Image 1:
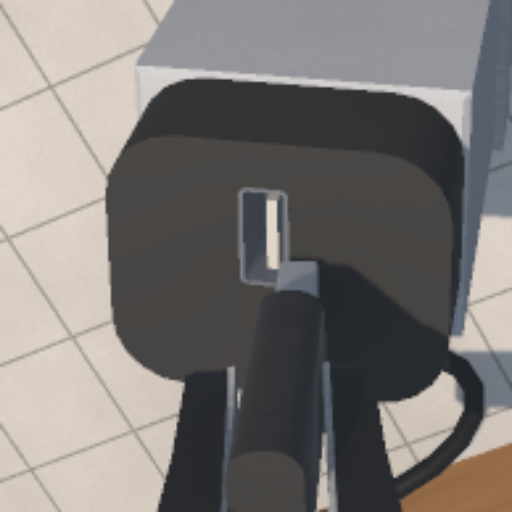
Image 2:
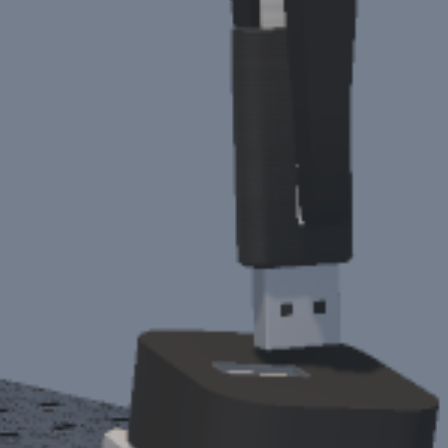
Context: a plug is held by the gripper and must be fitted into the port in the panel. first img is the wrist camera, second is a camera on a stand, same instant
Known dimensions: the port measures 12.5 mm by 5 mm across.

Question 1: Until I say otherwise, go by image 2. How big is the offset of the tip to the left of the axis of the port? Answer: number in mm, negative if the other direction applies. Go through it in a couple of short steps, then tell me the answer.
Tip at (297, 345), port at (261, 370)
Gap along the axis ≈ 2.7 mm
Pushed straight in, it lands at (295, 363)
Its miss has a component of 33.0 px to the right
Scale that way ≈ 6.97 px/mm
Offset = 33.0 / 6.97 = 4.7 mm
Answer: -4.7

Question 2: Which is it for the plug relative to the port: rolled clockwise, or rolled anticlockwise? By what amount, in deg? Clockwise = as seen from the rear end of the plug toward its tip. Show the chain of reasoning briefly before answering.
Across its tip, its midline runs from (259, 348) to (334, 342)
Matched to the port, that would run from (259, 348) to (335, 342)
So it's rolled about 2° anticlockwise
Answer: anticlockwise, 2°

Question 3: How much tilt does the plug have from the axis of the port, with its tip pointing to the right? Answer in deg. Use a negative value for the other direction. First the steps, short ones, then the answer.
Tip at (297, 345)
30 mm back along its center line: (292, 136)
If it were straight, that would be at (324, 140)
The difference has a component of 32.1 px to the left
At about 7.07 px/mm, that's 32.1 / 7.07 = 4.5 mm
Its rear end leans asin(4.5 / 30) = 9° that way, so its tip points to the right
Answer: 9

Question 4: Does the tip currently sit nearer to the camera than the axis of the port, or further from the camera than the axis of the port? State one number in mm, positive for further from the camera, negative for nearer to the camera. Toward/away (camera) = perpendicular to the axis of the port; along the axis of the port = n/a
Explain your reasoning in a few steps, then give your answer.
Image 2: tip at (297, 345), port at (261, 370)
Image 1: tip at (300, 306), port at (263, 237)
Let g be the gap along the axis, d the offset away from image 2's camera, and s the offset to the right in image 2
s ≈ 4.7 mm
In image 2 it looks 4.3 mm out along the axis: 0.97 g + 0.22 d = 4.3
In image 1 it looks 7.1 mm across the axis (right is positive): 0.99 d - 0.1 s = 7.1
Solving: g = 2.7 mm, d = 7.6 mm
Answer: 7.6

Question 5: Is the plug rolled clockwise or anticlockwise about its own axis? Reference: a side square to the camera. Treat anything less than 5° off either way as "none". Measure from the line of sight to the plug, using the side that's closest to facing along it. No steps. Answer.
anticlockwise

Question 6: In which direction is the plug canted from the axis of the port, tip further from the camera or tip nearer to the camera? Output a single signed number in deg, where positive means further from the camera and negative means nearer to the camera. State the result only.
-3

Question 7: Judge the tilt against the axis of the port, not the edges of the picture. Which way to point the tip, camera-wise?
Away from the camera.
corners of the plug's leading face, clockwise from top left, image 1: (280, 260), (317, 260), (320, 350), (283, 350)
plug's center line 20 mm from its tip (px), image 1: (287, 392)
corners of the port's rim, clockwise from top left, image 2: (213, 363), (294, 367), (308, 376), (226, 373)
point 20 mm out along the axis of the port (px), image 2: (278, 232)
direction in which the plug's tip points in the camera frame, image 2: [0.00, 0.96, 0.27]
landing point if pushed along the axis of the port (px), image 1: (304, 293)

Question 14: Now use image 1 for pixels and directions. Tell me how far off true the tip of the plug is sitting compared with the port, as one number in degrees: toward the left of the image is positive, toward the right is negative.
4°

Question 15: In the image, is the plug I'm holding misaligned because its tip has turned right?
No
